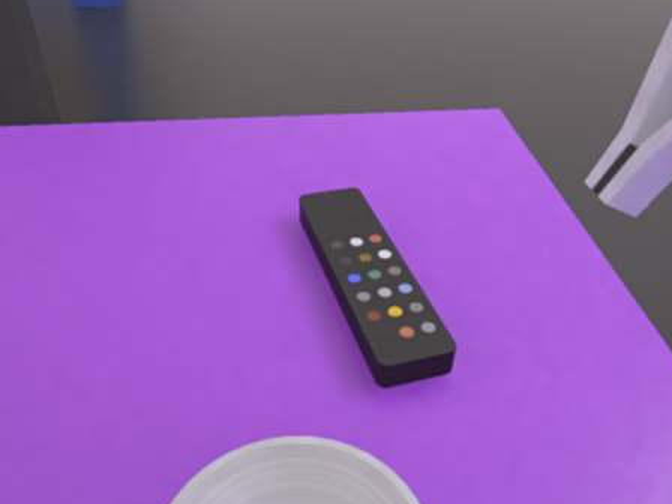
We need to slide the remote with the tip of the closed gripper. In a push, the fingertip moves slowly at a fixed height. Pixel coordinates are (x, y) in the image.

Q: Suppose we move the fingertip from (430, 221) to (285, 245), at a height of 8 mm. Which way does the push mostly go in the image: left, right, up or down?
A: left

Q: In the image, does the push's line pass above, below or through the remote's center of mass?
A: Above it

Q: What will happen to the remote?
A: It slides, and turns counterclockwise by about 40° (seen from above).
